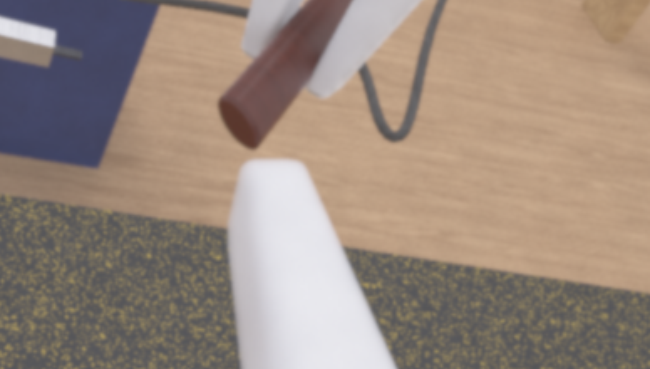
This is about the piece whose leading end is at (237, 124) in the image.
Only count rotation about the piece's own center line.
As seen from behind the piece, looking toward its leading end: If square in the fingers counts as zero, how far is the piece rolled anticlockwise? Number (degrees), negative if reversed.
+32
